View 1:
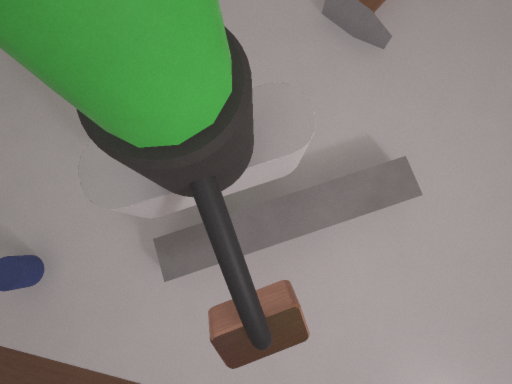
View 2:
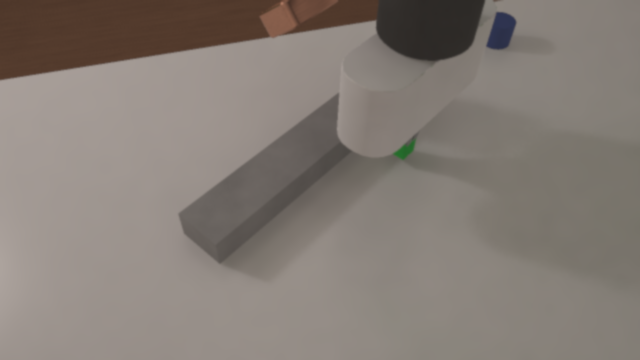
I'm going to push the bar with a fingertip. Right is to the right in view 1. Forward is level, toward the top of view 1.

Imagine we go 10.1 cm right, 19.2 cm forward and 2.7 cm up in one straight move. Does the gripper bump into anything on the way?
No
